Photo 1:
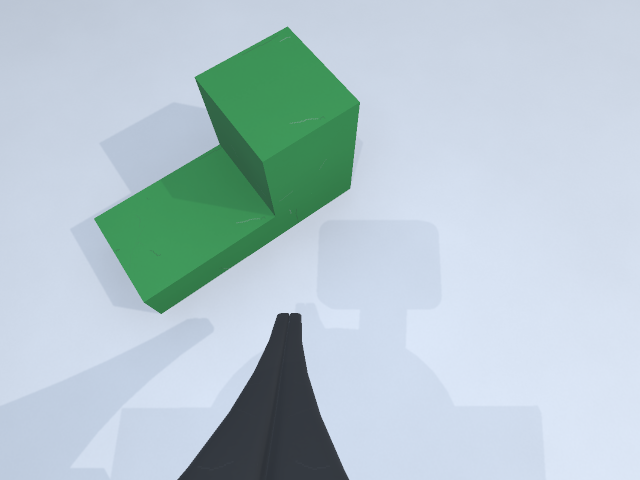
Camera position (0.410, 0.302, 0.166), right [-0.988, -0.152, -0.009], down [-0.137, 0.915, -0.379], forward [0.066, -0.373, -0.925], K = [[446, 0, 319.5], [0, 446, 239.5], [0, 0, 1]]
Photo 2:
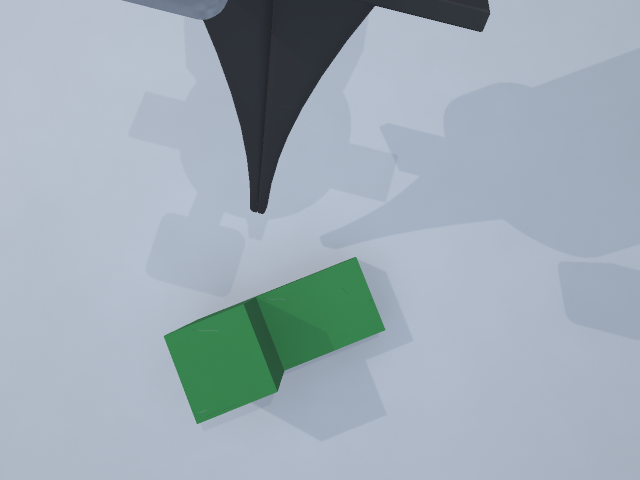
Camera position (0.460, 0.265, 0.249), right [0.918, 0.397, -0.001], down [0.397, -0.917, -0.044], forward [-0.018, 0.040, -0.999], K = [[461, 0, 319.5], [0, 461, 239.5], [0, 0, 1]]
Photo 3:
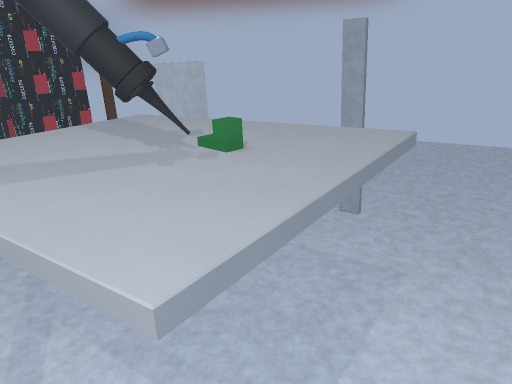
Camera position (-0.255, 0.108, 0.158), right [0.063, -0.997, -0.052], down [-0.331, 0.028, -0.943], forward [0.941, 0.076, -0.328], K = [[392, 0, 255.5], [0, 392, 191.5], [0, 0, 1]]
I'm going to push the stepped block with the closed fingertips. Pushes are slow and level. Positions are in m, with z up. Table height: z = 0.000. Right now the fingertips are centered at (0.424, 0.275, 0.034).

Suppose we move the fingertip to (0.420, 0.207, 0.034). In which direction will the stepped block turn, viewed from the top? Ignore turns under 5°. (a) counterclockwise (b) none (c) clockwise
a

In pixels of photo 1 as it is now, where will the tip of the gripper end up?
(336, 131)
